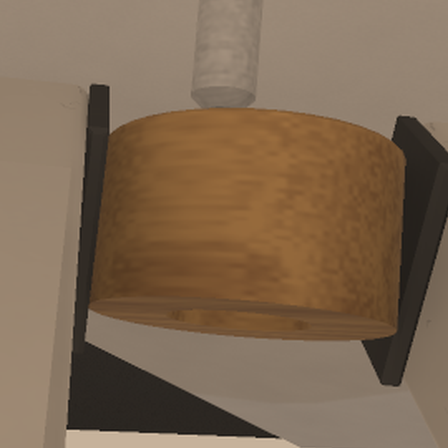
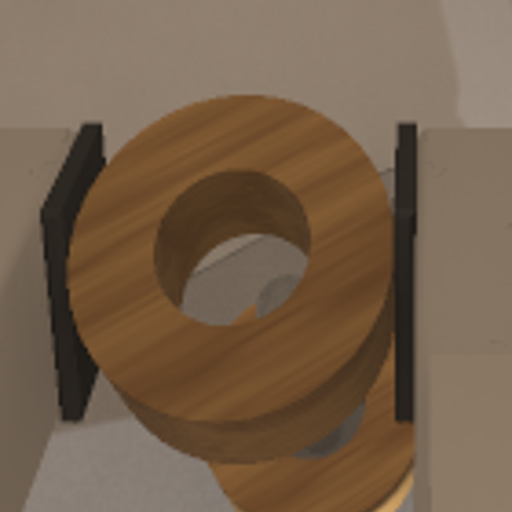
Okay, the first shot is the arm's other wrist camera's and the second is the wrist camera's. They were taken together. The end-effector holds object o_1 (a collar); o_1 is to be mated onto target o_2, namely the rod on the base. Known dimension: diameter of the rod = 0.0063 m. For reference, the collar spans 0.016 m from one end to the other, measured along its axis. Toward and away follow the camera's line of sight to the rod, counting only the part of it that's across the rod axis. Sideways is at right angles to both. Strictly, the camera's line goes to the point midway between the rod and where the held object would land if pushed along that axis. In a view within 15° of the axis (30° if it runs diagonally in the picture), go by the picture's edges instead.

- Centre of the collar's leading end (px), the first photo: (250, 155)
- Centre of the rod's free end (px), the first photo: (222, 112)
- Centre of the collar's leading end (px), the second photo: (251, 303)
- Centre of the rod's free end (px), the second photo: (286, 301)
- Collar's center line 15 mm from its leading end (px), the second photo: (233, 248)
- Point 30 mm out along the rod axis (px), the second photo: (254, 182)
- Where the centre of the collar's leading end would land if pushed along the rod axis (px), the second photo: (256, 318)
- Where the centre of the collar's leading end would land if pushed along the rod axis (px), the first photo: (253, 110)

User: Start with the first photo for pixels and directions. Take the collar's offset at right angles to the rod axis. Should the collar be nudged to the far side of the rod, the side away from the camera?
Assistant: Yes

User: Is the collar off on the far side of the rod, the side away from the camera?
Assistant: No
